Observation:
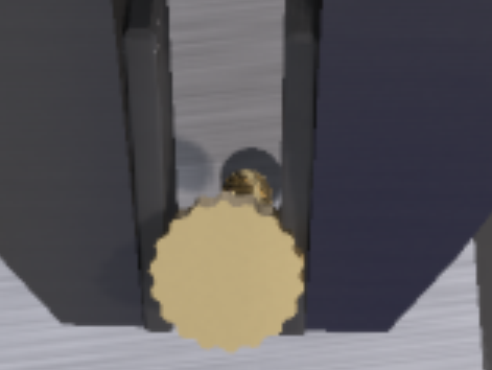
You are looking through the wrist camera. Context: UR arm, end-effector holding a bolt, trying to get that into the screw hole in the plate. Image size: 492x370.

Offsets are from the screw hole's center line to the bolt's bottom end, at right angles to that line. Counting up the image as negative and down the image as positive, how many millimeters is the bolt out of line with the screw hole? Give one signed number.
+1 mm

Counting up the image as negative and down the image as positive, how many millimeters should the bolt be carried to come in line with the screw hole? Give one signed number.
-1 mm

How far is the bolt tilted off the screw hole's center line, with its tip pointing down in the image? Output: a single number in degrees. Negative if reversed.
-8

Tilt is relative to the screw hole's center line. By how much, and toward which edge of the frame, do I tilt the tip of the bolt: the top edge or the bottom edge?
8° toward the bottom edge
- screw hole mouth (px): (251, 180)
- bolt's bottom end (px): (246, 194)
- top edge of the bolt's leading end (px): (246, 169)
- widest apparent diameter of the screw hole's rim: 65 px
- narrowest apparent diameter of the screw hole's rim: 64 px
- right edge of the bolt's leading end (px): (271, 194)

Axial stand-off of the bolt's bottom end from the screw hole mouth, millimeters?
Hard to tell from nearly end-on: about 0 to 10 mm. A side view would help.
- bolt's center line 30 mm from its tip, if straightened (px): (243, 218)
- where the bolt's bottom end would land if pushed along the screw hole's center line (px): (246, 191)
